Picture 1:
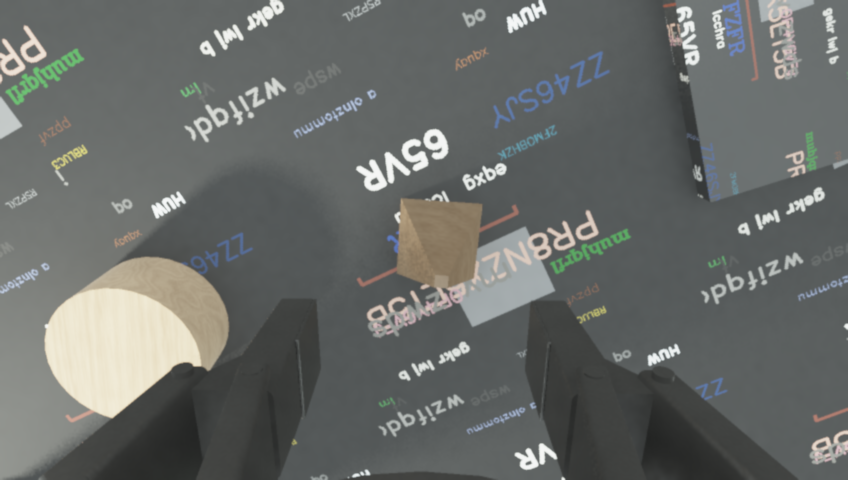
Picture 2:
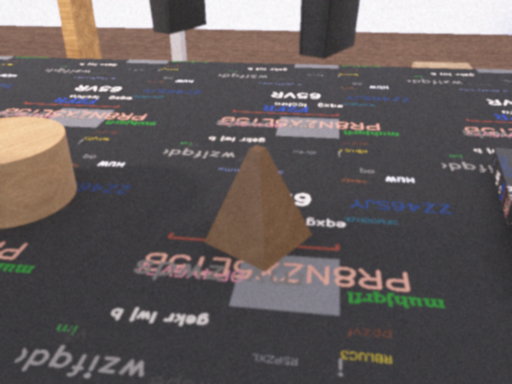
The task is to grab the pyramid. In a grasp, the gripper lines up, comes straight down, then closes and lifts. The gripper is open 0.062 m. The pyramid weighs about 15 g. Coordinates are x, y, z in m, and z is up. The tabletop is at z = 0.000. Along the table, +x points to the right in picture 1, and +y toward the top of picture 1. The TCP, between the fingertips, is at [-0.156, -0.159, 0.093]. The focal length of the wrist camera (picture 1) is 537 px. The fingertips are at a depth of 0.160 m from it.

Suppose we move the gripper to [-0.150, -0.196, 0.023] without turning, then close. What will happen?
The fingers miss it, and close on air.

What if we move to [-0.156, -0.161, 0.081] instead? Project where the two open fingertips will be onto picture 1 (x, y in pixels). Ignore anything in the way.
[326, 319] and [520, 320]

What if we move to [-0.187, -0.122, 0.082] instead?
[212, 201] and [424, 203]
